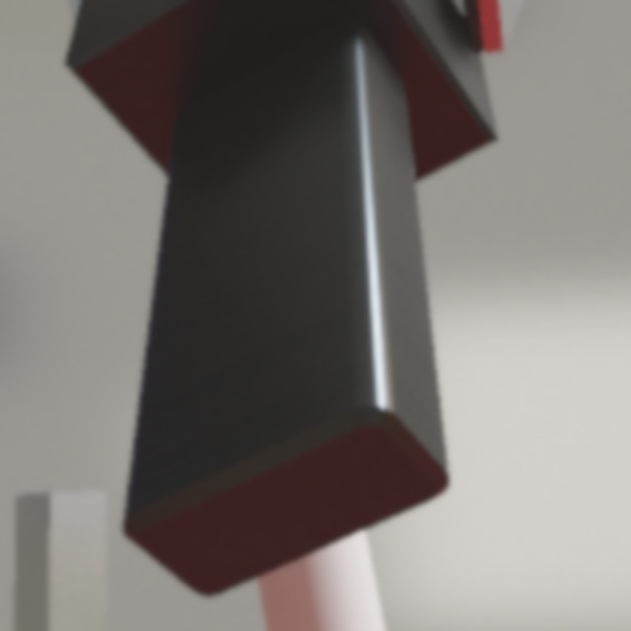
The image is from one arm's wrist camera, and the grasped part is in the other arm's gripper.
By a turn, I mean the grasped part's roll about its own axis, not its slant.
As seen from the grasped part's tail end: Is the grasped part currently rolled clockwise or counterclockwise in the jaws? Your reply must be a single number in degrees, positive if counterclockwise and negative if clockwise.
-23
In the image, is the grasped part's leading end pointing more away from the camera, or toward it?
Toward
